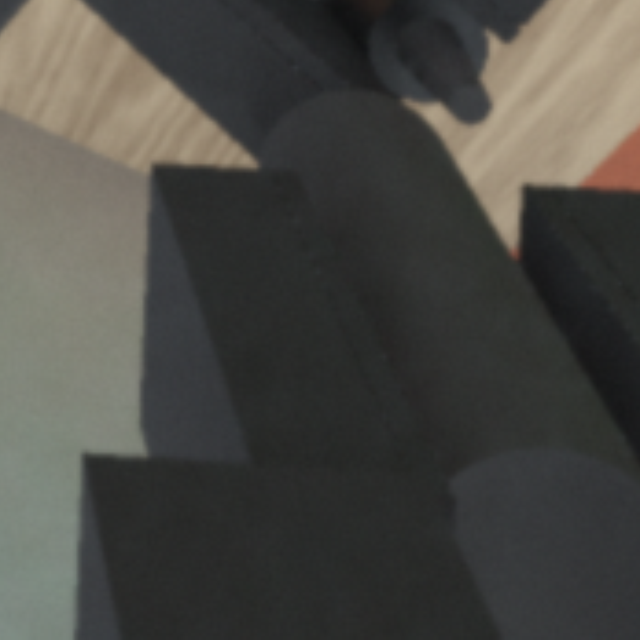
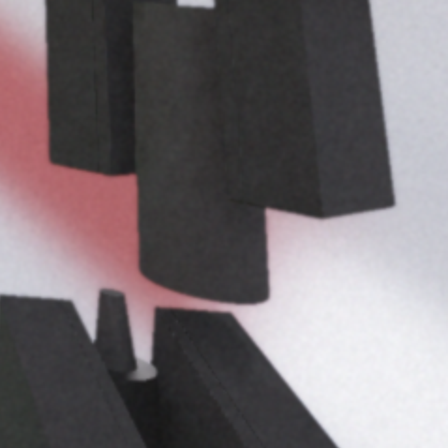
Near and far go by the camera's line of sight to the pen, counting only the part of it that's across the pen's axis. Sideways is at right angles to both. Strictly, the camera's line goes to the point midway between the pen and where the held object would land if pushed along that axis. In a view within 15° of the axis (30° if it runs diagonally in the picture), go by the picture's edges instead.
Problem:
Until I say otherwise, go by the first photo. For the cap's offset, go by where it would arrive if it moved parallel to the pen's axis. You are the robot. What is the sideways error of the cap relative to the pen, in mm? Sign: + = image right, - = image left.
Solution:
-12.3 mm
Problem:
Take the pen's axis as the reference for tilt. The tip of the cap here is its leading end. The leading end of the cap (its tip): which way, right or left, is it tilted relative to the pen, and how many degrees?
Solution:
Right, 2°
